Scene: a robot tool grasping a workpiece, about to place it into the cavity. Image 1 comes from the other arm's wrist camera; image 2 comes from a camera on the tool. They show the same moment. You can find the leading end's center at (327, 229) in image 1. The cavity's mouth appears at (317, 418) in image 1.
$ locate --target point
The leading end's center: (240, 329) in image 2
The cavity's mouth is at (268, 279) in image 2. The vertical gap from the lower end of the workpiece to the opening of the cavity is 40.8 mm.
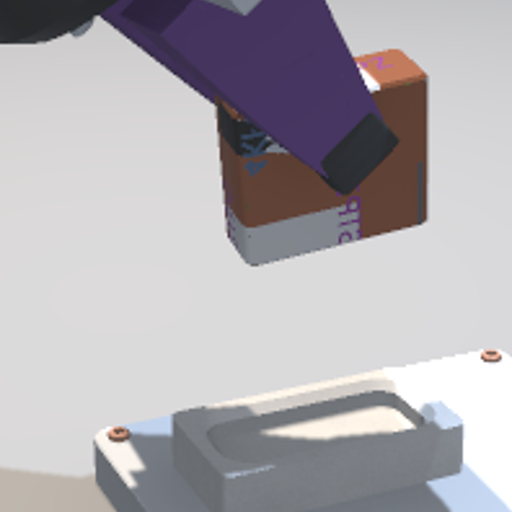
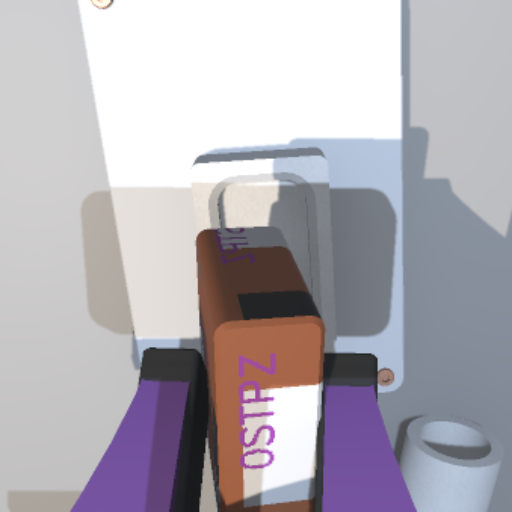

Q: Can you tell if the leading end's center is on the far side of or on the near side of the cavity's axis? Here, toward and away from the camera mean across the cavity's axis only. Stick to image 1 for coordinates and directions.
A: Far side
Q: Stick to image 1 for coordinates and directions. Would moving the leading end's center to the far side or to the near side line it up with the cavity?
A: Near side
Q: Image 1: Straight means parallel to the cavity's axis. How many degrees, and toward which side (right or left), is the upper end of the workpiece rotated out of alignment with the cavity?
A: 3° to the left
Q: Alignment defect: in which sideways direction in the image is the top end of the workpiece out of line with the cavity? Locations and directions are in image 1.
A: Left
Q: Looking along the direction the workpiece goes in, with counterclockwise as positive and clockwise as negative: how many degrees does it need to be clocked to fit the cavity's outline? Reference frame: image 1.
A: 5°
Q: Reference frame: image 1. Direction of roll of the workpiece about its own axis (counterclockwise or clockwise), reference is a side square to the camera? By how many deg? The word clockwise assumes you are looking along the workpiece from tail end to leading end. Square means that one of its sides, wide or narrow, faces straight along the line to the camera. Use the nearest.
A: Counterclockwise, 21°
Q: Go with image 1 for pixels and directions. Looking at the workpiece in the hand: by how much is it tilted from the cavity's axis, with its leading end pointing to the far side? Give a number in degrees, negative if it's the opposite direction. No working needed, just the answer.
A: 10
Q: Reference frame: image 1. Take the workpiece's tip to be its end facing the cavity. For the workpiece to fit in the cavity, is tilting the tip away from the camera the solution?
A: No
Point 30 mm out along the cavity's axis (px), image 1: (318, 289)
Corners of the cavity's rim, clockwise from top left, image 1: (199, 419), (389, 379), (434, 418), (238, 461)
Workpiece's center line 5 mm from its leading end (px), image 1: (326, 208)
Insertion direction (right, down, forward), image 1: [0.01, 0.91, 0.41]
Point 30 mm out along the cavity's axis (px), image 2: (270, 327)
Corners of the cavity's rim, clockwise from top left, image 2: (214, 186), (305, 179), (317, 362), (235, 369)
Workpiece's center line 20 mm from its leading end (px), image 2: (256, 389)
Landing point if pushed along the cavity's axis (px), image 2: (245, 262)
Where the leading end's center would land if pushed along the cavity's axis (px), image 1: (325, 404)
